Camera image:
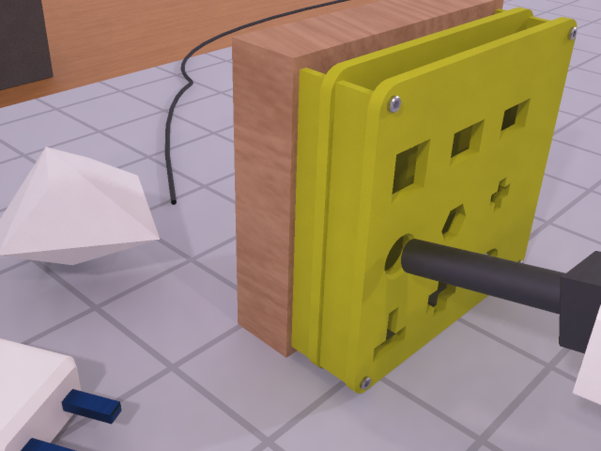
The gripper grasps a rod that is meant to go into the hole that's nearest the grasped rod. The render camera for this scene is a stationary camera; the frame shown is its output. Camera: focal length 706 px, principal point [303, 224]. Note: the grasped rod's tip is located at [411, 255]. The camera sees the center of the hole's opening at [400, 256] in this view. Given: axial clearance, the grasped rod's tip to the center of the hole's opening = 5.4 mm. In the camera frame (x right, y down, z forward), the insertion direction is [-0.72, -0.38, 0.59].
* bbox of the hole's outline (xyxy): [386, 237, 413, 276]
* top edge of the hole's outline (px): [410, 237]
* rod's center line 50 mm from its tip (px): [559, 292]
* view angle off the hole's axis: 62°
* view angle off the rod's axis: 56°
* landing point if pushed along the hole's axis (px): [398, 249]
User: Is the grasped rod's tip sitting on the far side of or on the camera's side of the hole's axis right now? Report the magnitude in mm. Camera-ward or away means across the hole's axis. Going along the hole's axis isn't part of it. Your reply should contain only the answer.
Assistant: camera's side, 4 mm
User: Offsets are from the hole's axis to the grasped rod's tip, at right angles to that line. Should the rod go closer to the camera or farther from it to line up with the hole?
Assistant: Farther
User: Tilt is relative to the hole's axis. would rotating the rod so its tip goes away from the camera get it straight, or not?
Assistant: no
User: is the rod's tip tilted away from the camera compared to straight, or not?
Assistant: yes
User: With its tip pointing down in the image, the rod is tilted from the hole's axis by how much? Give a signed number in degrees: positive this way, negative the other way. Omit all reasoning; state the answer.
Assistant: 11
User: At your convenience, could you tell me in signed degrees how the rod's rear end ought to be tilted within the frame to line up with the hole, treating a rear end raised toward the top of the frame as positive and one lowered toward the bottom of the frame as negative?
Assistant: -11°
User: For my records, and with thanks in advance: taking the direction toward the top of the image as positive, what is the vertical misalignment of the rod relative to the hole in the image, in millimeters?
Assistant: +2 mm
